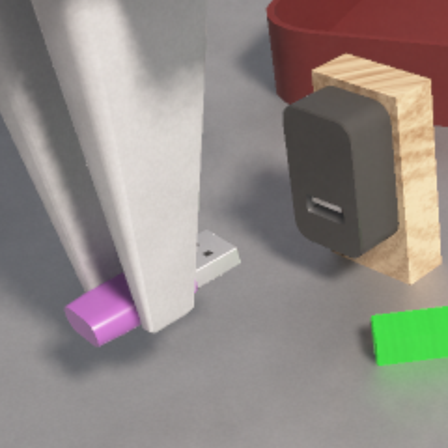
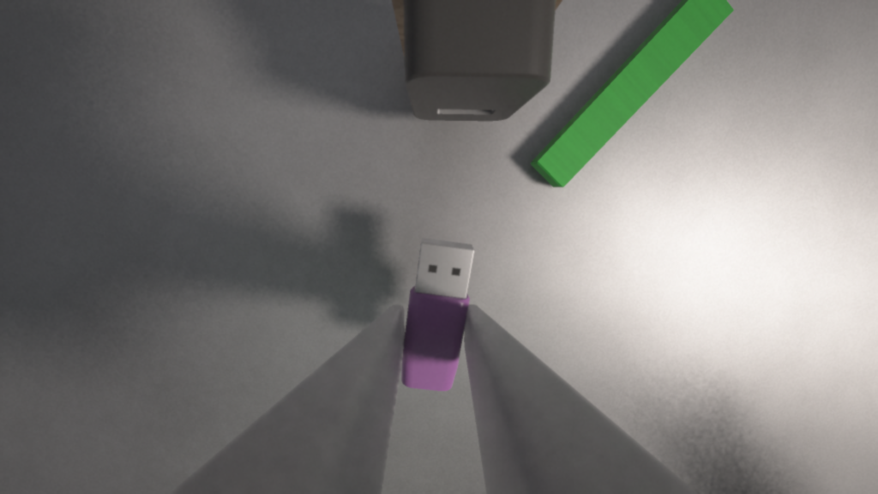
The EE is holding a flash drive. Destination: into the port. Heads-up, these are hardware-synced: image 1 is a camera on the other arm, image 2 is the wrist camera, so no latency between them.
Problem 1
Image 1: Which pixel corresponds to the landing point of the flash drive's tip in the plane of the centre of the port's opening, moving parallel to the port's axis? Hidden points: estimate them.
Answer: x=312, y=194
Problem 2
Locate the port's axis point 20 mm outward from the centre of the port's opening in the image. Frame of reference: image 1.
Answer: x=264, y=245
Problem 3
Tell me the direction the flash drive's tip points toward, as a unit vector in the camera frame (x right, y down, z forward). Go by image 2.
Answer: [0.14, -0.95, -0.28]
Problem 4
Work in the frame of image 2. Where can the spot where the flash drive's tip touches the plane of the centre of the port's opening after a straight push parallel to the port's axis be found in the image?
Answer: x=449, y=108
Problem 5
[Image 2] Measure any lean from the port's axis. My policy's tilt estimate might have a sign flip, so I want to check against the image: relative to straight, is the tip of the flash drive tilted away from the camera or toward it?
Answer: The tip is tilted toward the camera.
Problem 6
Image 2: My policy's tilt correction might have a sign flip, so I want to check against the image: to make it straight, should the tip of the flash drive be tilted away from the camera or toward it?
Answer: The tip should be tilted away from the camera.
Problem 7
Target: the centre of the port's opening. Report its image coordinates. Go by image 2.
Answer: x=465, y=111
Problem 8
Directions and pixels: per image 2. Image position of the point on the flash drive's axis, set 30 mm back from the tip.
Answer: x=430, y=358
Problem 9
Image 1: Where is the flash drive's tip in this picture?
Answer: x=224, y=245
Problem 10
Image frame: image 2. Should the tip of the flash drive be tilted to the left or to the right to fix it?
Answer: The tip should be tilted to the left.
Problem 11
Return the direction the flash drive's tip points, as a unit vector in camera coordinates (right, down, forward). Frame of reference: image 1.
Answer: [0.71, -0.46, 0.53]
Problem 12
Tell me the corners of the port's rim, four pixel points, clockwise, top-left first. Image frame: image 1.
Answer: x=305, y=193, x=343, y=208, x=345, y=225, x=307, y=210
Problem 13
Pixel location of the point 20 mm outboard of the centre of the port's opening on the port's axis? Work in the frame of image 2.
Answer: x=464, y=204
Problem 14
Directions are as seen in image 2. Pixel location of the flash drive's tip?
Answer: x=447, y=243
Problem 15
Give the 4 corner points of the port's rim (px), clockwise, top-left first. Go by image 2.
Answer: x=437, y=109, x=496, y=110, x=492, y=114, x=437, y=113
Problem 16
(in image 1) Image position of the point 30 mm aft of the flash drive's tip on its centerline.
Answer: x=109, y=310
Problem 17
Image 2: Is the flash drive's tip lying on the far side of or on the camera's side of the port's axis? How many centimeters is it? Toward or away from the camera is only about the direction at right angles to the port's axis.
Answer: Camera's side, 0.33 cm
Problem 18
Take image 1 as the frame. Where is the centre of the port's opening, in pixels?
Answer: x=325, y=209
